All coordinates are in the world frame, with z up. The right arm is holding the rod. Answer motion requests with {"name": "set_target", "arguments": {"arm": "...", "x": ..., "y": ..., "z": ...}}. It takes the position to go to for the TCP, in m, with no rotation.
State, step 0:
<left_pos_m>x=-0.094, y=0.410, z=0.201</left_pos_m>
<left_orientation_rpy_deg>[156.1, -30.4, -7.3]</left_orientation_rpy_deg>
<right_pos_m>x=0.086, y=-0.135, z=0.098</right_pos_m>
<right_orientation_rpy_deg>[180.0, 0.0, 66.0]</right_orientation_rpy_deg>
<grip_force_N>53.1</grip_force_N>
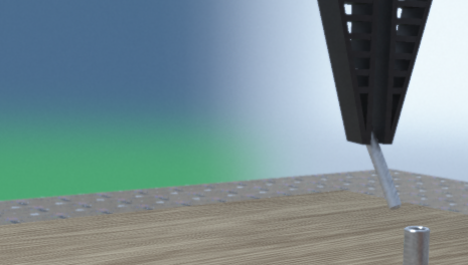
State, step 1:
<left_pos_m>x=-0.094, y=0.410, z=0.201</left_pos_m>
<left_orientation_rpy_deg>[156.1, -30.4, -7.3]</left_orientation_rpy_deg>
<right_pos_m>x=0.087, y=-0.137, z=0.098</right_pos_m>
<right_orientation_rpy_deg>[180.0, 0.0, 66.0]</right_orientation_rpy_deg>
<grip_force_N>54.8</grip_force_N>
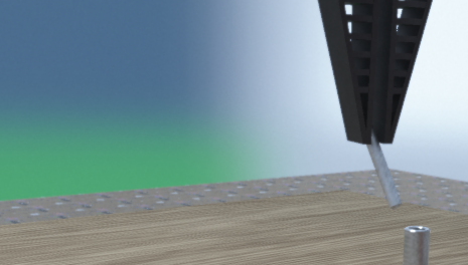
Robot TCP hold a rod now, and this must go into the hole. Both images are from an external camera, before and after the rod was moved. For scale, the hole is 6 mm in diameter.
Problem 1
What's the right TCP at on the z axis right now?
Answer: 0.098

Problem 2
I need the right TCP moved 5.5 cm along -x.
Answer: {"name": "set_target", "arguments": {"arm": "right", "x": 0.032, "y": -0.137, "z": 0.098}}
